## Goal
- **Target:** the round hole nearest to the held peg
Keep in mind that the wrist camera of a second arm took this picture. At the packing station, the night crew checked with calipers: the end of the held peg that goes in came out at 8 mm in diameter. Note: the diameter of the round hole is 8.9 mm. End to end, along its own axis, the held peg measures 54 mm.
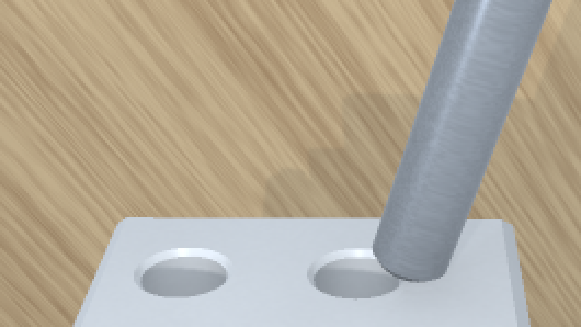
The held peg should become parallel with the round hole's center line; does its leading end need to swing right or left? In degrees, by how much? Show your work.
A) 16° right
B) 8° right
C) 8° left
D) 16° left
Leading end at (407, 264)
20 mm back along its center line: (470, 88)
If it were straight, that would be at (410, 75)
The difference has a component of 60.5 px right
At about 10.9 px/mm, that's 60.5 / 10.9 = 5.6 mm
Its back end leans asin(5.6 / 20) = 16° that way, so its leading end points left
Final answer: A
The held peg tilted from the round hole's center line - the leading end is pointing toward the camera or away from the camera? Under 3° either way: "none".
away
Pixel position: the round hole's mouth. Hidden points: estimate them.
(357, 272)
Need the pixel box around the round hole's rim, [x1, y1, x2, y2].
[313, 251, 399, 295]
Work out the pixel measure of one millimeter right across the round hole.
9.7
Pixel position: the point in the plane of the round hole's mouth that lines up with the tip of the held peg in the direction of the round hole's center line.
(406, 273)
